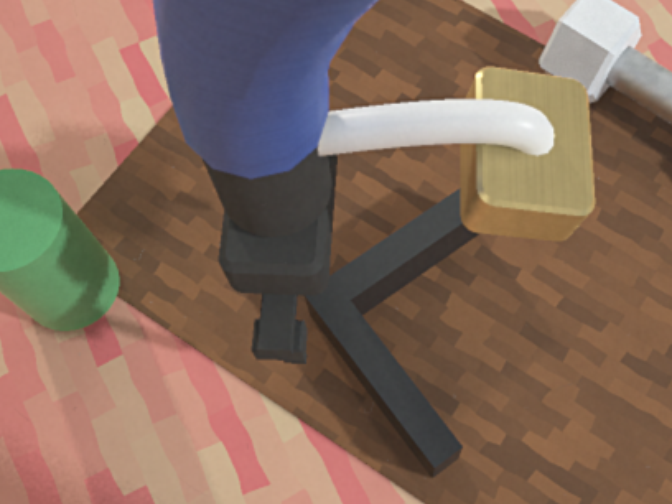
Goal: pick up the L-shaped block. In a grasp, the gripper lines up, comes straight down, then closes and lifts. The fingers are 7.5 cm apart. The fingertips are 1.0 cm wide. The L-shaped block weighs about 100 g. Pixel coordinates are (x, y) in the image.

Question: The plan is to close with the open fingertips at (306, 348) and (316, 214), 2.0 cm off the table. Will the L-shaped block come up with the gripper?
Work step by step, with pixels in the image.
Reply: Way in: clear.
The fingers overlap it by 1.4 cm from their tips.
They meet a corner or a slope.
That's too steep for friction to hold.
Answer: No.
